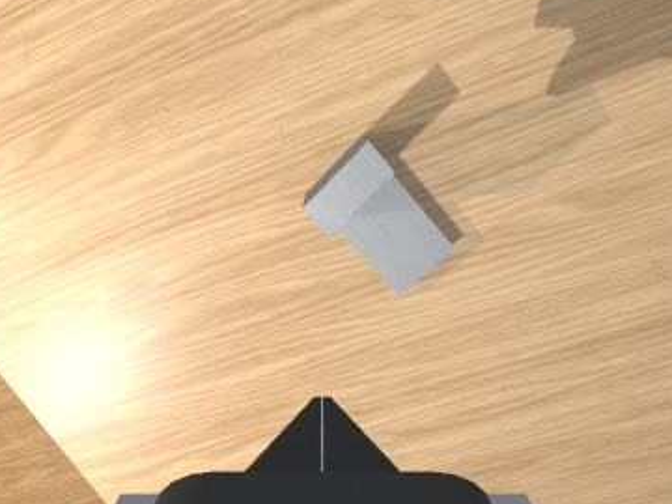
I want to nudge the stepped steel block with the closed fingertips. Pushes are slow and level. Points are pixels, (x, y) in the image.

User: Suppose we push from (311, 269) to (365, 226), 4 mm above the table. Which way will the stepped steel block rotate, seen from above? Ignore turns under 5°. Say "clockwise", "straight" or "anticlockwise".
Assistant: anticlockwise
